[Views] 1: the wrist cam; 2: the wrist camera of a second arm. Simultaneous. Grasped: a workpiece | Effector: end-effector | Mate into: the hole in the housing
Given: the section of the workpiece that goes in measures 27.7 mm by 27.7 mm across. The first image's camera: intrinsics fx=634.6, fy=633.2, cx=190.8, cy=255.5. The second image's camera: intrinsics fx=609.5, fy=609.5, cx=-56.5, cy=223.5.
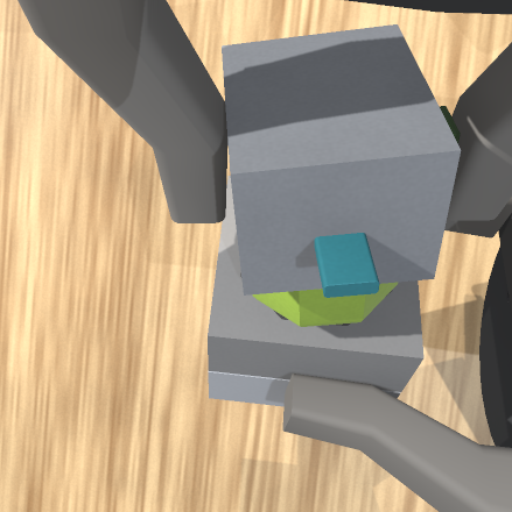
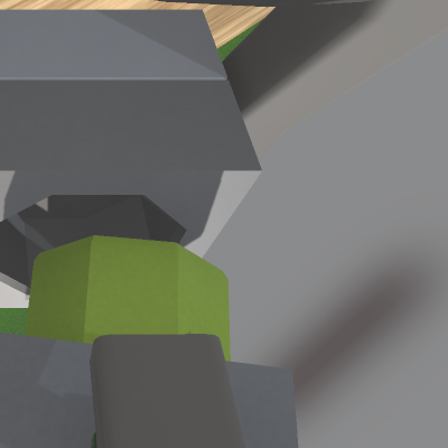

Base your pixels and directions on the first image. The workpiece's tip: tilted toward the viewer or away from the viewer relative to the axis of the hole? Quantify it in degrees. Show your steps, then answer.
Tip at (320, 273)
30 mm back along its center line: (322, 151)
If it were straight, that would be at (346, 174)
The difference has a component of 20.6 px away from the viewer
At about 4.55 px/mm, that's 20.6 / 4.55 = 4.5 mm
Its tail end leans asin(4.5 / 30) = 9° that way, so its tip points toward the viewer
Final answer: Toward, 9 degrees
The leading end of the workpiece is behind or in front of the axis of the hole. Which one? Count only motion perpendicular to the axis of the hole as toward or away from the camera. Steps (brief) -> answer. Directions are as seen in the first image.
The first image: tip at (320, 273), hole at (316, 258)
The second image: tip at (124, 275), hole at (78, 251)
Let g be the gap along the axis, d the offset away from the first image's camera, and s the offset to the right in the first image
s ≈ 1.5 mm
In the first image it looks -2.8 mm out along the axis: 0.56 g + 0.83 d - 0.01 s = -2.8
In the second image it looks 4.7 mm out along the axis: 0.86 g - 0.21 d - 0.46 s = 4.7
Solving: g = 4.7 mm, d = -6.5 mm
Final answer: In front
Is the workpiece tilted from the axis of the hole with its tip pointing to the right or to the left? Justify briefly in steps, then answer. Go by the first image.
Tip at (320, 273)
30 mm back along its center line: (322, 151)
If it were straight, that would be at (346, 174)
The difference has a component of 28.9 px to the left
At about 6.2 px/mm, that's 28.9 / 6.2 = 4.7 mm
Its tail end leans asin(4.7 / 30) = 9° that way, so its tip points to the right
Final answer: Right
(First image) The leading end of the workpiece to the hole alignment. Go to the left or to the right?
Left
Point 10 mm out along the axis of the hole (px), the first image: (323, 230)
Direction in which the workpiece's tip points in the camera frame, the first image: [0.13, 0.70, 0.71]
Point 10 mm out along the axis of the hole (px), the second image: (86, 307)
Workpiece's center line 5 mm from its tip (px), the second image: (122, 305)
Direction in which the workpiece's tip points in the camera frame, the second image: [0.18, -0.88, 0.44]
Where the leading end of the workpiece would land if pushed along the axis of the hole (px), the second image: (119, 250)
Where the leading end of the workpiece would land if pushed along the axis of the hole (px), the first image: (317, 284)
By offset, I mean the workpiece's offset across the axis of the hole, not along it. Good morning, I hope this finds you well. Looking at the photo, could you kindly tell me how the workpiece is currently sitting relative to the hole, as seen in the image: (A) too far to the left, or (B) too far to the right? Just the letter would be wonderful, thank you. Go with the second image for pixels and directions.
B
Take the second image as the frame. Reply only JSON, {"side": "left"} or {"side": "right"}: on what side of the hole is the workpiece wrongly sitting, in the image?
{"side": "right"}
